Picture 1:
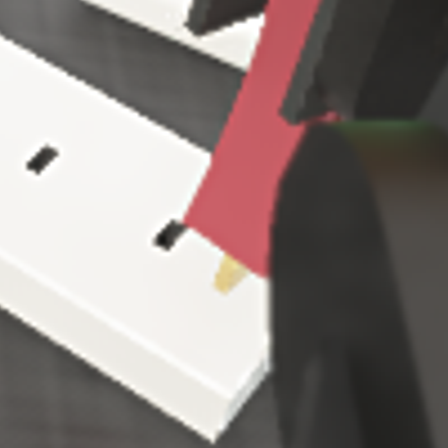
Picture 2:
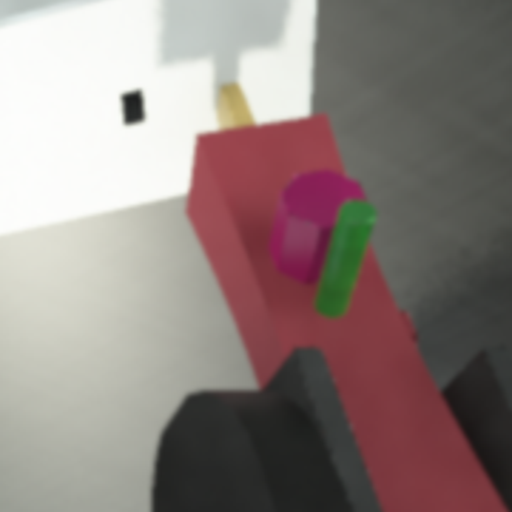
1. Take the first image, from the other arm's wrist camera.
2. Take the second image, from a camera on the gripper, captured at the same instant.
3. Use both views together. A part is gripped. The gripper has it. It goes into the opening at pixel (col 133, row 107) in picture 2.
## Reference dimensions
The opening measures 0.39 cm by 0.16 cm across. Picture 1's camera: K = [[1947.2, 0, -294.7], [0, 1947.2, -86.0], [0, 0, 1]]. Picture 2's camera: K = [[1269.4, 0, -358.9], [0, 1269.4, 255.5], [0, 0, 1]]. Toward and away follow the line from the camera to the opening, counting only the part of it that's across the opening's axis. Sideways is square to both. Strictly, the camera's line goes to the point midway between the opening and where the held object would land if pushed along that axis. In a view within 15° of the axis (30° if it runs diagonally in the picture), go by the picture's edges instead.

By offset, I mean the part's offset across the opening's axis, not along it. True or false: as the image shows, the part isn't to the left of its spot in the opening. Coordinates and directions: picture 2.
True

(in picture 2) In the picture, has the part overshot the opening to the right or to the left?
It has overshot to the right.

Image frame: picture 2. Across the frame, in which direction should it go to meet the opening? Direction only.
left

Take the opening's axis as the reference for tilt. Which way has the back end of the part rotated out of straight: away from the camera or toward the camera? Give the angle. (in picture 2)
Toward the camera, 2°
